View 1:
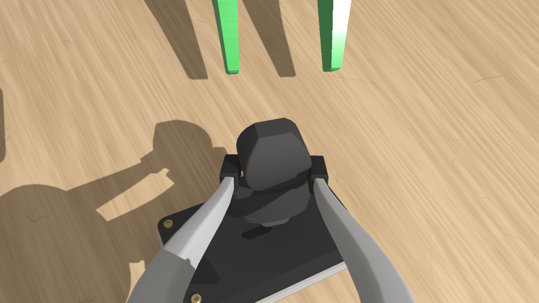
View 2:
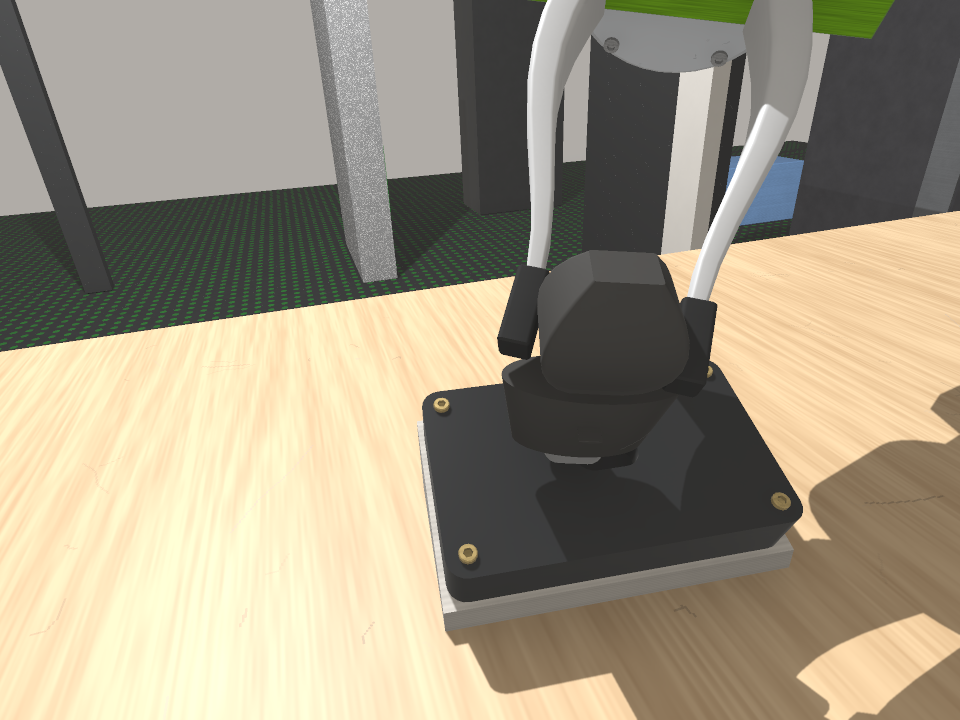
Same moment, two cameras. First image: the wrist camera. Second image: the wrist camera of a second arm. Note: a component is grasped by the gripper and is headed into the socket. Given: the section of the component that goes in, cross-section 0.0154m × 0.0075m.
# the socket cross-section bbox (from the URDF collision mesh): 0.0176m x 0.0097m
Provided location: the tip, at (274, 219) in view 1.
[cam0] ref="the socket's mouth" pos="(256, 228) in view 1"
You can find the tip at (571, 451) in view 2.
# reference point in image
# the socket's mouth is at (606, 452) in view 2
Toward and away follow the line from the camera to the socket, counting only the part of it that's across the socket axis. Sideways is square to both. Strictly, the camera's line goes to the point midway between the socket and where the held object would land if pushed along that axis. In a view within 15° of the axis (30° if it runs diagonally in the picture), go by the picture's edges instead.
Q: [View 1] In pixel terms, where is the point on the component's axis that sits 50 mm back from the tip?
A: (272, 148)
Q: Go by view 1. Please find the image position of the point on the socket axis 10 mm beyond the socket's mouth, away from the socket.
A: (255, 215)
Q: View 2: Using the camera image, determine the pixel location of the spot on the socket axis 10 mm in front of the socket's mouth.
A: (613, 431)
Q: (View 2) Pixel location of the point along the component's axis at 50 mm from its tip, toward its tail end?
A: (612, 312)
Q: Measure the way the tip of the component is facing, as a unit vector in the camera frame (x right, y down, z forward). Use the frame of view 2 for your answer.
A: [-0.05, 0.67, 0.74]
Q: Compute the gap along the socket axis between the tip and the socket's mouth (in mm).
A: 2.1 mm
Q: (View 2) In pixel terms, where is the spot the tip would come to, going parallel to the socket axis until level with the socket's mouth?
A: (570, 456)
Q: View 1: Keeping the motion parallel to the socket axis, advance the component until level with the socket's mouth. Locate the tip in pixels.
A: (274, 221)
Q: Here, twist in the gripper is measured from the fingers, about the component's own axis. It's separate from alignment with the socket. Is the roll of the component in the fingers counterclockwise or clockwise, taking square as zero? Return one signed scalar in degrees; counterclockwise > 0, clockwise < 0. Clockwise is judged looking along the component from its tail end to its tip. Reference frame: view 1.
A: +15
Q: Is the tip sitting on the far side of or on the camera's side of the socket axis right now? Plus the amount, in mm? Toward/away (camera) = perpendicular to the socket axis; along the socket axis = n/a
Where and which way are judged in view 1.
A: Far side, 3.5 mm
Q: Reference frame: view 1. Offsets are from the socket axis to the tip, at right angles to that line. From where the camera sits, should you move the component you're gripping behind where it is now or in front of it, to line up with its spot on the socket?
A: In front
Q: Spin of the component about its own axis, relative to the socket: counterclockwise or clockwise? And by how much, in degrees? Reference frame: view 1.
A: Clockwise, 12°
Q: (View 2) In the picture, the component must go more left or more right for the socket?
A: More right
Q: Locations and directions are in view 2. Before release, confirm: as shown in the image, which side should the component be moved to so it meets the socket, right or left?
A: Right
